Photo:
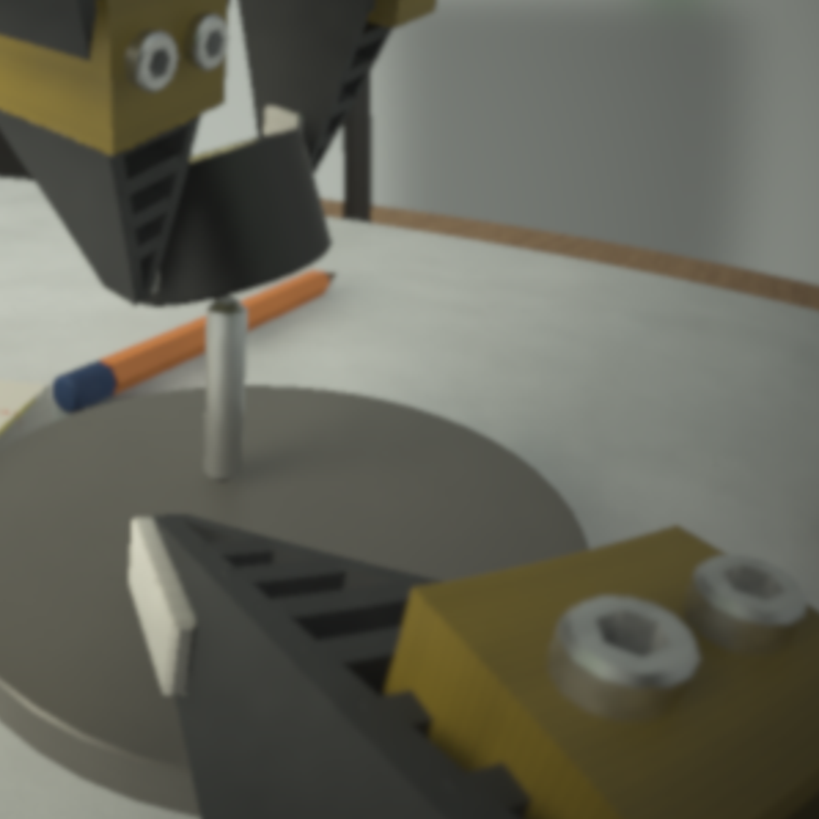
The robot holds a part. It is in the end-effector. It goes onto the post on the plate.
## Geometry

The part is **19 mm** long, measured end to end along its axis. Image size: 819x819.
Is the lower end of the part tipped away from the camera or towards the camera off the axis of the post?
Towards
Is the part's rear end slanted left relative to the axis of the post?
Yes
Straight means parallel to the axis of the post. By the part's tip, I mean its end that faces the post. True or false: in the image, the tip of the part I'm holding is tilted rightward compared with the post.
True
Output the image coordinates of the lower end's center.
(232, 272)
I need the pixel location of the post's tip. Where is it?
(227, 299)
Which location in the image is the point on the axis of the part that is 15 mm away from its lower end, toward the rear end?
(206, 181)
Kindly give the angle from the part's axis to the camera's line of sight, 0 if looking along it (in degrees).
79 degrees
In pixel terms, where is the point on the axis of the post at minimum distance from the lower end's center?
(227, 271)
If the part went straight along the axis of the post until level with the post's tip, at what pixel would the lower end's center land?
(232, 301)
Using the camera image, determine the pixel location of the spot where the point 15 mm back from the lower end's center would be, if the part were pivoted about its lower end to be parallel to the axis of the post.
(231, 177)
